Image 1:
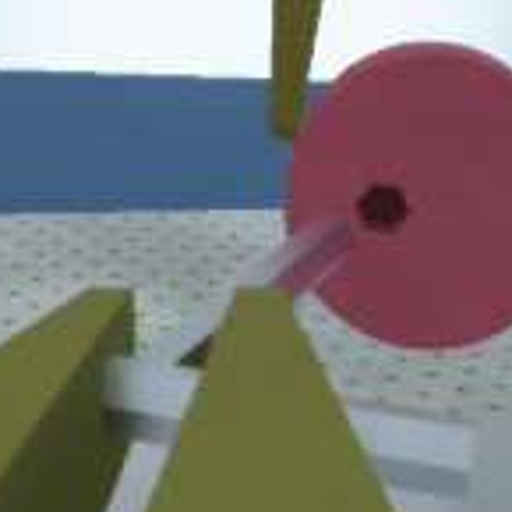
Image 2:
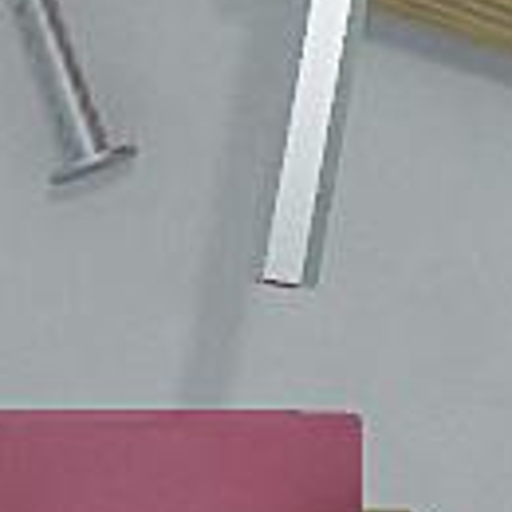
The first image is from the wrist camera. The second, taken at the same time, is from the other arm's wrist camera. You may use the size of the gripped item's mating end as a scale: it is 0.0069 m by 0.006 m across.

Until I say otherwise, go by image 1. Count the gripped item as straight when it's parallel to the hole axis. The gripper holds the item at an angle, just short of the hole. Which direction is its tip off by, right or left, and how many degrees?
Right, 10 degrees
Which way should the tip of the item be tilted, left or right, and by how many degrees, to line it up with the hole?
Left, 10 degrees
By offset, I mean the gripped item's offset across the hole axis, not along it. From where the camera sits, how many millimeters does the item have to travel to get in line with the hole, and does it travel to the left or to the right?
7 mm, to the right
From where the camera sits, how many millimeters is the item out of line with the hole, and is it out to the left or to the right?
7 mm, to the left
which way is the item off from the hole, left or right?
left
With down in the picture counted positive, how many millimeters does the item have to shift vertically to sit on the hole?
-1 mm
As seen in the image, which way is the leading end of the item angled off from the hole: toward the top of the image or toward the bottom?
bottom
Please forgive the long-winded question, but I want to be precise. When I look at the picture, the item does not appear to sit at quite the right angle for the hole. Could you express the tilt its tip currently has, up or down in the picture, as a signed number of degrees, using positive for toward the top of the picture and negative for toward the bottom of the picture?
-2°
